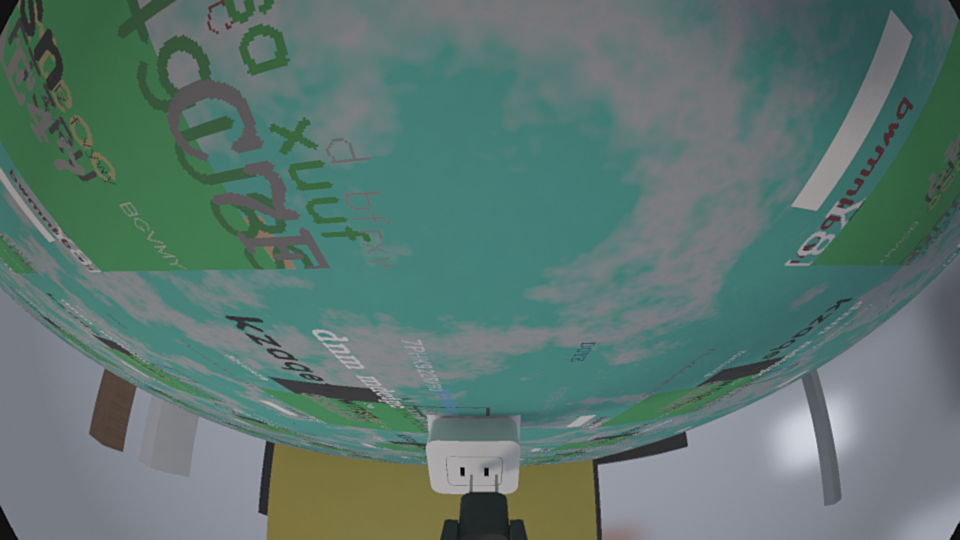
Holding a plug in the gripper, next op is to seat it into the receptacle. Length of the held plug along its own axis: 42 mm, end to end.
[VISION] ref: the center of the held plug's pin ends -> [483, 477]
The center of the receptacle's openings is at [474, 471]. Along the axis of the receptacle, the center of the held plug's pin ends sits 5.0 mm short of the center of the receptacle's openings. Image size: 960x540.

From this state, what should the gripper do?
Move the plug 0.50 cm to the left. Then slide it straight in.
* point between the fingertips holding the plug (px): [483, 526]
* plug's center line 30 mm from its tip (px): [483, 522]
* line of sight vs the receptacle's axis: 45 deg
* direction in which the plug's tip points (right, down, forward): [0.00, -0.19, 0.98]
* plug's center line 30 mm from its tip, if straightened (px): [483, 522]
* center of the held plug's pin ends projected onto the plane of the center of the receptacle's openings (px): [483, 471]
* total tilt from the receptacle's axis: 0 deg
